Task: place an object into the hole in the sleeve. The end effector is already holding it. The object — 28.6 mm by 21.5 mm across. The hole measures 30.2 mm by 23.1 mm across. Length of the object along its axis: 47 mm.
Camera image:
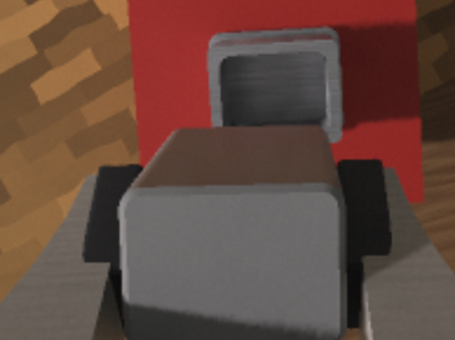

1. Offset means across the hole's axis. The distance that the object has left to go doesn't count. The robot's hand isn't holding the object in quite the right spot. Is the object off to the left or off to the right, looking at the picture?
It's off to the left.

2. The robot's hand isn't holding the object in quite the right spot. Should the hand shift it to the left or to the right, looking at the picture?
It should shift it to the right.

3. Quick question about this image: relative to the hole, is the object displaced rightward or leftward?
It's displaced leftward.

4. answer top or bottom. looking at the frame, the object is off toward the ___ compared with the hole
bottom
